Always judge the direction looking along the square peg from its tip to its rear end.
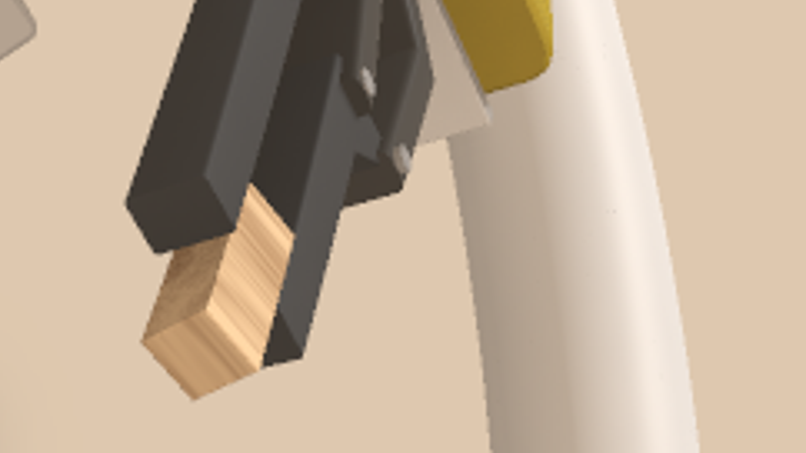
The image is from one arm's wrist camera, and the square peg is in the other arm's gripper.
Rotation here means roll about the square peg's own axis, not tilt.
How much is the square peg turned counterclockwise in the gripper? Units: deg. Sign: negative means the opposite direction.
+12
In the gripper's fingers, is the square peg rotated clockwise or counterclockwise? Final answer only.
counterclockwise
